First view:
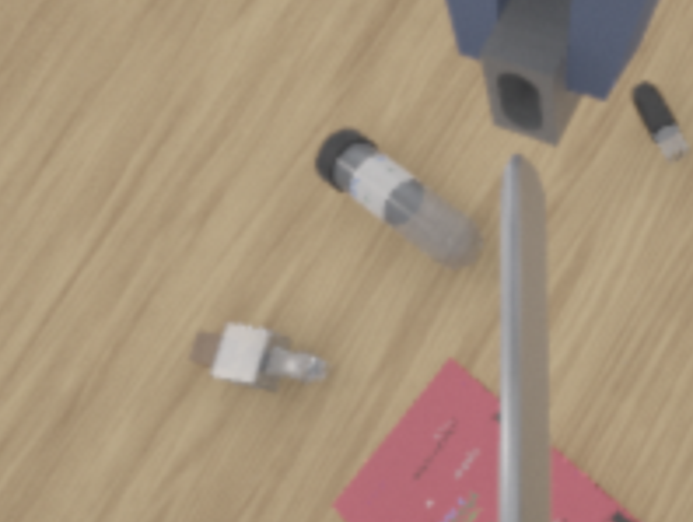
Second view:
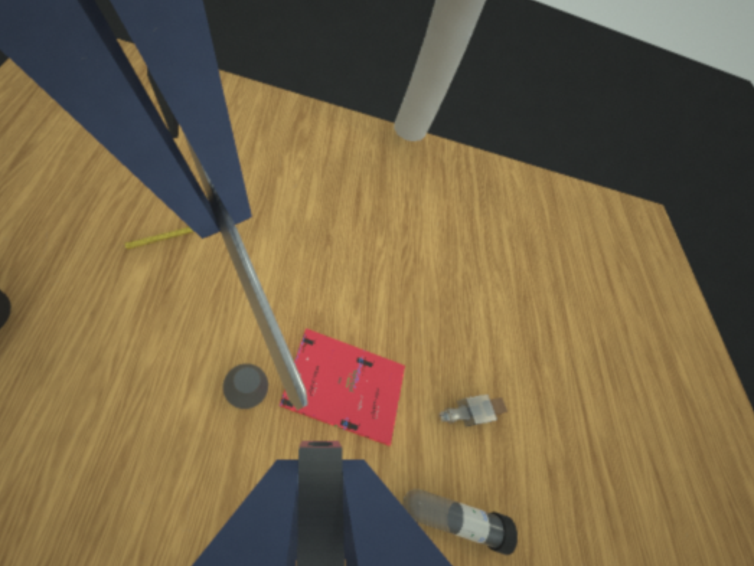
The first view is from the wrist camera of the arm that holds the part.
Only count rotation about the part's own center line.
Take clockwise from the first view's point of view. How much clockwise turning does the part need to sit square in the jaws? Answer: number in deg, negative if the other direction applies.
28.7
